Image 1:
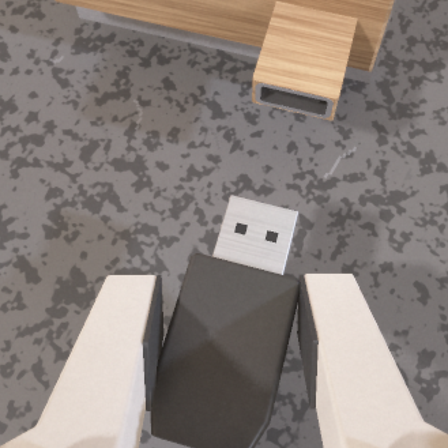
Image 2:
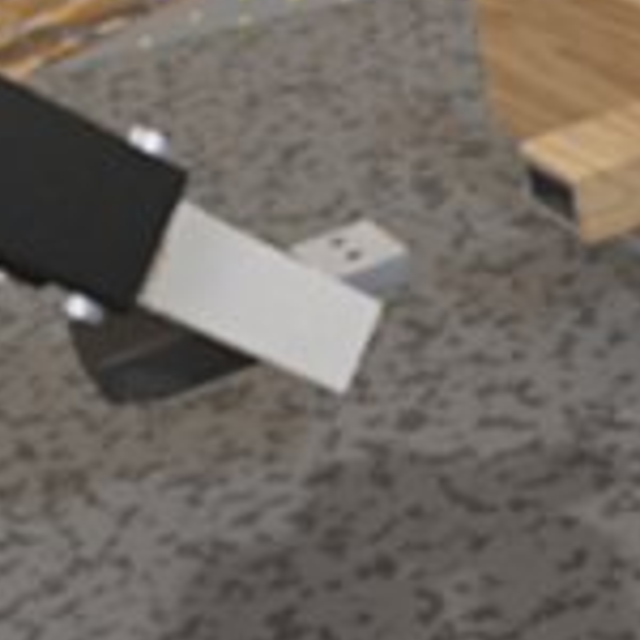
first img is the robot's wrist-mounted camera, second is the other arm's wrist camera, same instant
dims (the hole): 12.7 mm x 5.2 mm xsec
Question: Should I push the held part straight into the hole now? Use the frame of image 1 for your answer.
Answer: Yes. It's lined up and straight, so guide it straight in.
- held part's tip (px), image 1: [264, 207]
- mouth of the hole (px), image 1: [293, 100]
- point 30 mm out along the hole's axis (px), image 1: [253, 248]
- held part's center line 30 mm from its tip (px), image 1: [216, 382]
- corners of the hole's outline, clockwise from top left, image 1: [261, 85], [328, 101], [324, 115], [260, 100]
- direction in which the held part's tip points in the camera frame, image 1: [0.26, -0.86, 0.43]
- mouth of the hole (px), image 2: [551, 193]
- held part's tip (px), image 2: [391, 250]
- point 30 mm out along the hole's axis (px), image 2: [334, 271]
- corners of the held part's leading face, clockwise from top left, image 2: [368, 219], [407, 248], [415, 281], [375, 251]
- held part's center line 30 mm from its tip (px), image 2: [164, 334]
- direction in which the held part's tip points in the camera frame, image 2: [0.86, -0.34, 0.38]
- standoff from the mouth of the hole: 22.3 mm
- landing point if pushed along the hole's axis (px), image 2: [551, 192]
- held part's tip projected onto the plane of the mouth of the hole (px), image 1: [293, 100]
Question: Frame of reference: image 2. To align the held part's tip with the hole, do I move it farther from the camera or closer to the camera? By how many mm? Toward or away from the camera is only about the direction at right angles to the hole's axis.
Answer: 0.0 mm
